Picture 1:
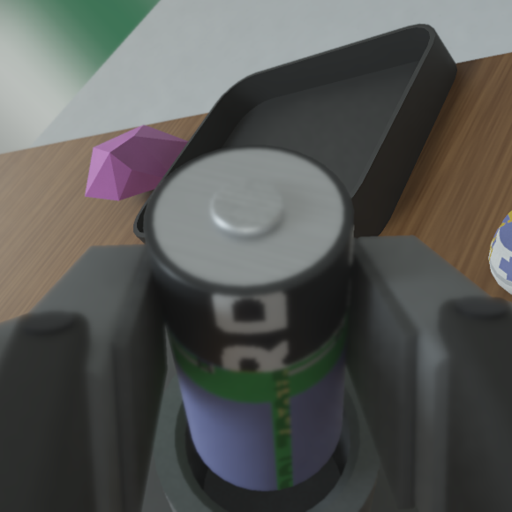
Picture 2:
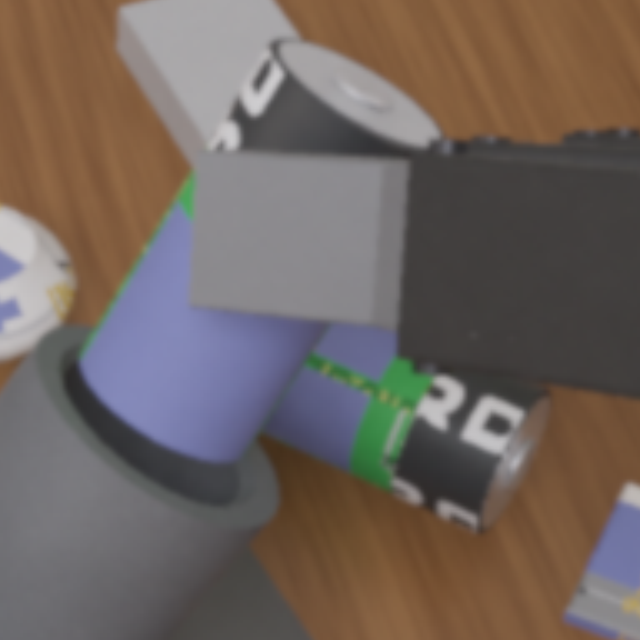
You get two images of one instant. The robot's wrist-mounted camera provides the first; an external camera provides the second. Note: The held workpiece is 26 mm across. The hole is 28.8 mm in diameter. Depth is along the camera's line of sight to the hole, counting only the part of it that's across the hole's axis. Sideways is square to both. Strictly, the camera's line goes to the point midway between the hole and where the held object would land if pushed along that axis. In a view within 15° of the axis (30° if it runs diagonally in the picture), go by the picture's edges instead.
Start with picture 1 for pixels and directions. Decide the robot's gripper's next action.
Swing the held workpiece's rear end 5.3 degrees to the near side, pivoting on its tip. Move the held workpiece 1 mm to the near side. Then slide it straight in.
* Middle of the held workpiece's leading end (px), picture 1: (265, 415)
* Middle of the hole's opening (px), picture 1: (266, 429)
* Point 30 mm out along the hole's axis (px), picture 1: (257, 343)
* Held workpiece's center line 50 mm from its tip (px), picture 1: (247, 210)
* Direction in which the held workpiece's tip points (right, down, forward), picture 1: [0.06, 0.74, 0.67]
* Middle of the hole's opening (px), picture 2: (158, 423)
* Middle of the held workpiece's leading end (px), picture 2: (162, 402)
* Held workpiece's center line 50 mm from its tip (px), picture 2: (360, 93)
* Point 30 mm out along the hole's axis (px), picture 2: (288, 257)
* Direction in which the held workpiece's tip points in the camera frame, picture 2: [-0.44, 0.77, 0.46]
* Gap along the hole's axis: 3 mm
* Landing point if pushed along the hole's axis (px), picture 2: (151, 416)
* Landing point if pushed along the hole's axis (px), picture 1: (266, 421)
